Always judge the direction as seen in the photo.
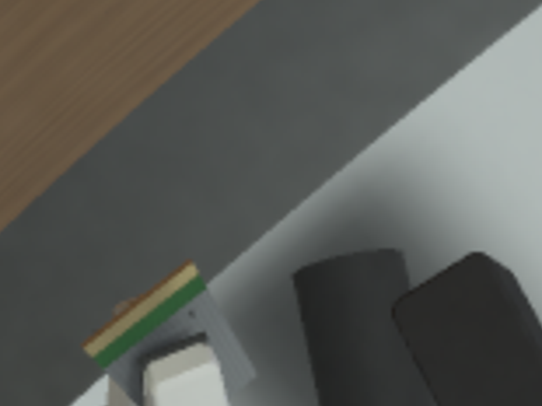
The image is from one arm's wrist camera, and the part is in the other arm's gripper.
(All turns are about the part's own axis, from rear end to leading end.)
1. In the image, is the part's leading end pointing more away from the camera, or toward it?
Toward
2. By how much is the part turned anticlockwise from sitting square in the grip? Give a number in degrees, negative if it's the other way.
13
